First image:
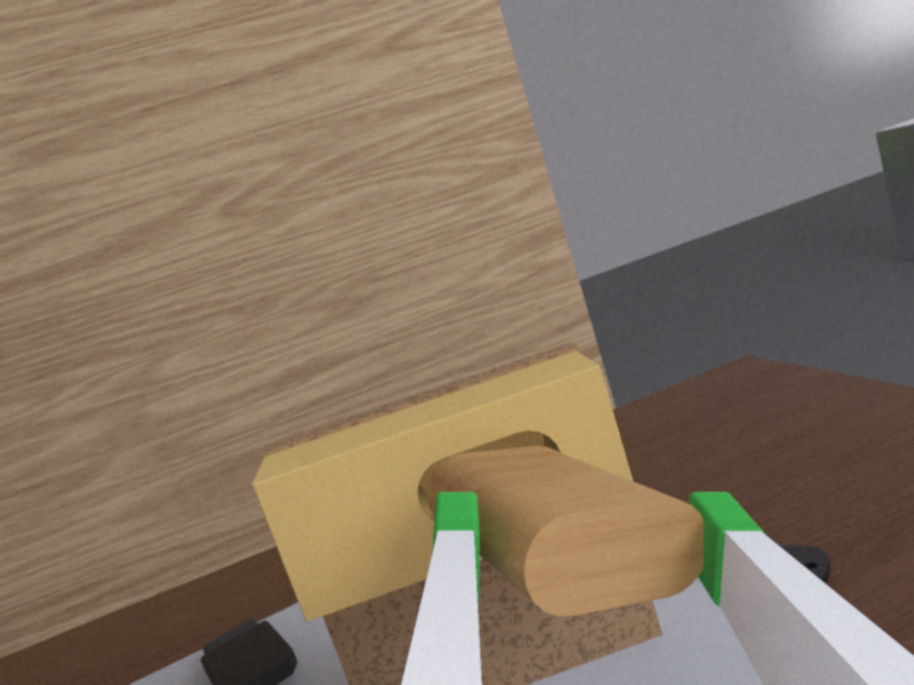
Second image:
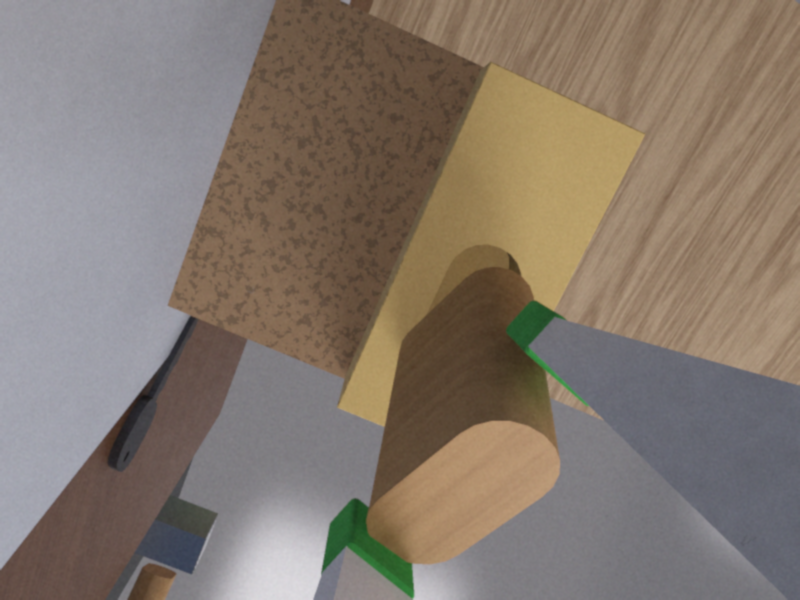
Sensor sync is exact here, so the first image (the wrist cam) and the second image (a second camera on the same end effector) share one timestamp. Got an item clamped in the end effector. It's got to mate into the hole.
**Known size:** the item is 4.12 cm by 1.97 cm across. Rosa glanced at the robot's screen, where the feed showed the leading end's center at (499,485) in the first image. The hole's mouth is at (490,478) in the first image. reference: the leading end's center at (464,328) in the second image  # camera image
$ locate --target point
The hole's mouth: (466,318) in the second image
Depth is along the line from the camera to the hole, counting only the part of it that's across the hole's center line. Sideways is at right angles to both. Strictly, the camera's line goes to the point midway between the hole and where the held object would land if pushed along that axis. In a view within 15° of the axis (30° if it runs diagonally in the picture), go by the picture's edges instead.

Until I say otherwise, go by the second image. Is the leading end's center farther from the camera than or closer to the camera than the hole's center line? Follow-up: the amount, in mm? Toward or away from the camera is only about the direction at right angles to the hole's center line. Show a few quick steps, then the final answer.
The second image: leading end at (464,328), hole at (466,318)
The first image: leading end at (499,485), hole at (490,478)
Let g be the gap along the axis, d the offset away from the second image's camera, and s the offset to the right in the second image
s ≈ -1.1 mm
In the second image it looks 2.6 mm out along the axis: 0.29 g + 0.96 d + 0.01 s = 2.6
In the first image it looks 2.7 mm out along the axis: 0.36 g - 0.5 d - 0.79 s = 2.7
Solving: g = 6.2 mm, d = 0.8 mm
Answer: farther, 0.8 mm

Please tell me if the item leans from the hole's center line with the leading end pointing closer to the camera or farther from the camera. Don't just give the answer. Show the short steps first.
Leading end at (464,328)
50 mm back along its center line: (459,463)
If it were straight, that would be at (485,409)
The difference has a component of 50.5 px farther from the camera
At about 4.9 px/mm, that's 50.5 / 4.9 = 10.3 mm
Its back end leans asin(10.3 / 50) = 12° that way, so its leading end points closer to the camera
Answer: closer

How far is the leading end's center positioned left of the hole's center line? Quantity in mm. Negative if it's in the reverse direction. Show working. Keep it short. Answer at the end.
Leading end at (464,328), hole at (466,318)
Gap along the axis ≈ 6.2 mm
Pushed straight in, it lands at (462,322)
Its miss has a component of 4.3 px left
Scale that way ≈ 3.76 px/mm
Offset = 4.3 / 3.76 = 1.1 mm
Answer: 1.1

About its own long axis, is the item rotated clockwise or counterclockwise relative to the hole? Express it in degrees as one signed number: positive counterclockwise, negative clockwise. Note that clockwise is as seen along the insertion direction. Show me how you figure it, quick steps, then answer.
Across its leading end, its midline runs from (436,305) to (492,351)
Matched to the hole, that would run from (429,314) to (498,343)
So it's rolled about 18° clockwise
Answer: -18

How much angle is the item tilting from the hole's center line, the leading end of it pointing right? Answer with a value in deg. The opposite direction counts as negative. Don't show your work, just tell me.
9

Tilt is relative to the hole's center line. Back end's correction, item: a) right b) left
a
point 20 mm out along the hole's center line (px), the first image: (503,505)
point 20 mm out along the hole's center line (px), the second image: (472,341)
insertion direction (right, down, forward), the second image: [0.02, -0.25, 0.97]
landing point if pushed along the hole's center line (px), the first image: (495,478)
